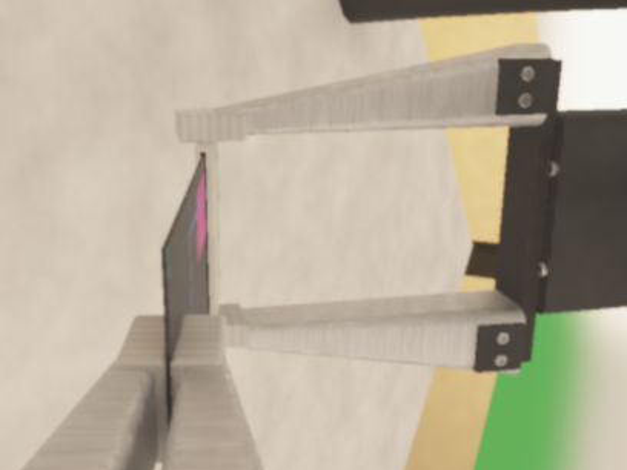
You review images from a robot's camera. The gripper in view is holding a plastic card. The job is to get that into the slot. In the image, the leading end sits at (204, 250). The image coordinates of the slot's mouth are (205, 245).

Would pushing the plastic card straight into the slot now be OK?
Yes. It's lined up and straight, so push it straight in.

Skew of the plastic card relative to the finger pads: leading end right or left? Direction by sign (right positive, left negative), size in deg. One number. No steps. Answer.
0

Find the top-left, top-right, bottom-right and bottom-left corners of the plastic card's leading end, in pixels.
(200, 161), (204, 161), (208, 333), (205, 333)

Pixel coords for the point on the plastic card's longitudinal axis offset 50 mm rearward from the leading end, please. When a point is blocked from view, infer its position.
(189, 319)

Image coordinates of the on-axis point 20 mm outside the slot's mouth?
(200, 267)

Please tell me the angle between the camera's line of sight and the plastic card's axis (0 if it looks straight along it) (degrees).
18°

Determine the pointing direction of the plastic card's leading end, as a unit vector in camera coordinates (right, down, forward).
[0.01, -0.26, 0.97]

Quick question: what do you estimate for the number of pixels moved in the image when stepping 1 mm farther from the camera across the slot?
3.3

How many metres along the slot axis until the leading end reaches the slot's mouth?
0.0046 m

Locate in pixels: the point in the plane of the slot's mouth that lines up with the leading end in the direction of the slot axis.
(205, 245)
